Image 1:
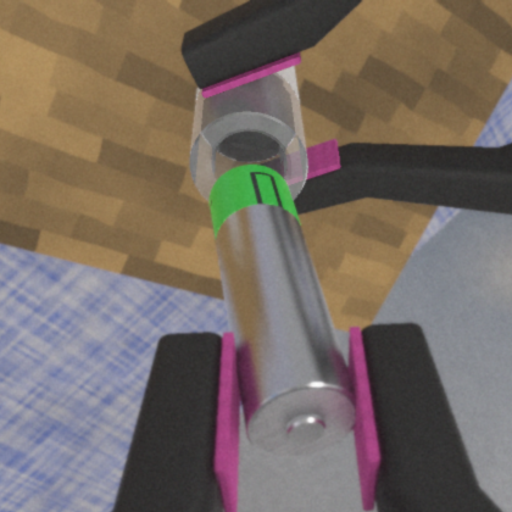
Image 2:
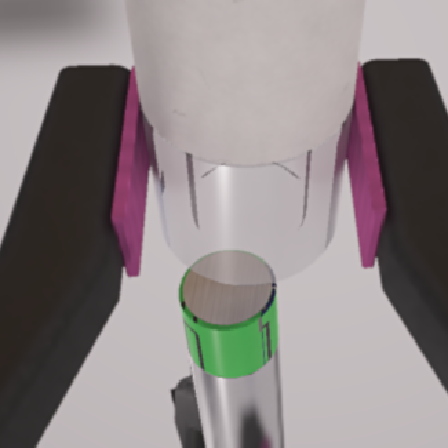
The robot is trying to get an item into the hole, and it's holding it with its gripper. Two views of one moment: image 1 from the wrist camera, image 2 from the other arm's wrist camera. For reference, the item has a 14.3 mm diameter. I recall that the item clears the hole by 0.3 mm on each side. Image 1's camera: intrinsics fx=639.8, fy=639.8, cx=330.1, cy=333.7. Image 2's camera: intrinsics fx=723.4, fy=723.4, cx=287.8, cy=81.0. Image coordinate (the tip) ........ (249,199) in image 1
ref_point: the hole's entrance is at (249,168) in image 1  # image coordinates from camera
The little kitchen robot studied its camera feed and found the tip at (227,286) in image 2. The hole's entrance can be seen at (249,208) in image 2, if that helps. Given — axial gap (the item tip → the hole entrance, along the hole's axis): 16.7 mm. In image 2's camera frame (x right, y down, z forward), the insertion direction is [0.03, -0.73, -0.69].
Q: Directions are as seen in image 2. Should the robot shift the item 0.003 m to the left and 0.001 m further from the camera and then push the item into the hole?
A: Not yet. That move goes the wrong way. Tilt the item's rear end 2 degrees to the left and 7 degrees further from the camera, pivoting on its tip. Shift the item 0.003 m to the right and 0.001 m further from the camera. Then guide it straight in.
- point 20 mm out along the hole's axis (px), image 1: (250,227)
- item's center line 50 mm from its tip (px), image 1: (304,424)
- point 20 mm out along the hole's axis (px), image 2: (250,289)
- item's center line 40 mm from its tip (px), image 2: (243,426)
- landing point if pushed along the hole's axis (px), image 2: (223,217)
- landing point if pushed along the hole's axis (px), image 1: (248,152)

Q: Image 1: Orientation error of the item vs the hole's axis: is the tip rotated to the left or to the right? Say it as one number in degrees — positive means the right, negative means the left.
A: -7

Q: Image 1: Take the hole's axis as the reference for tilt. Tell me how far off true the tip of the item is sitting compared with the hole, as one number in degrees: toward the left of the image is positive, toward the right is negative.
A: 7°
